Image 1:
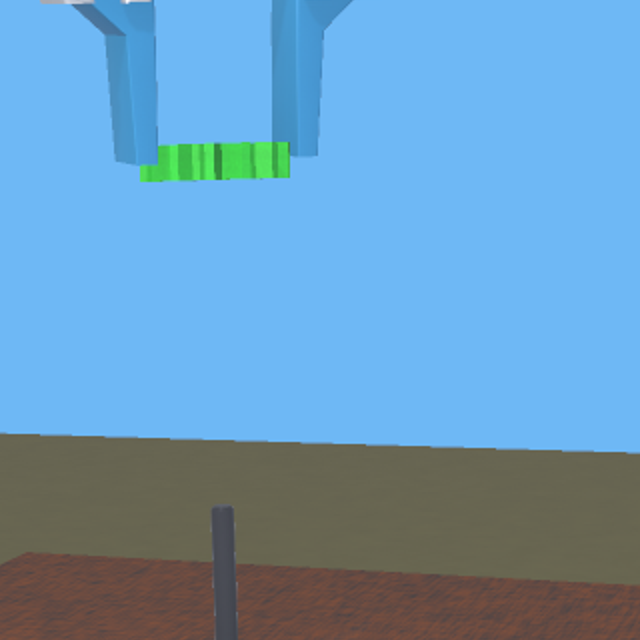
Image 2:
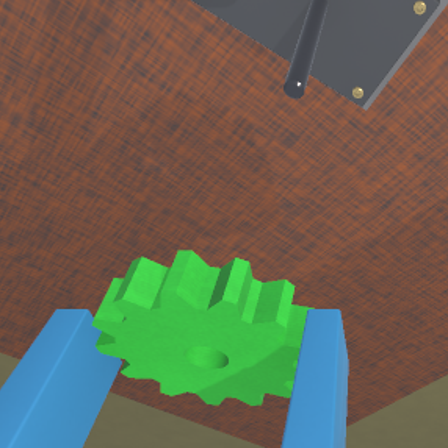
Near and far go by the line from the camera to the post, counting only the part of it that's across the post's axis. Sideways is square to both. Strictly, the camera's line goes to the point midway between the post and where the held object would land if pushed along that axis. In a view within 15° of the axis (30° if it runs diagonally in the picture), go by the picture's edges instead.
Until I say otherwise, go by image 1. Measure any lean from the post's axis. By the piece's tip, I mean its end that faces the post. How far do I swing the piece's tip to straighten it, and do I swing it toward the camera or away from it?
3°, away from the camera
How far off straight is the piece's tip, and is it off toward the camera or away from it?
3°, toward the camera
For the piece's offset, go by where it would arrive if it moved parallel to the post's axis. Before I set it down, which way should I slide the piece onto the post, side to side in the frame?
Left
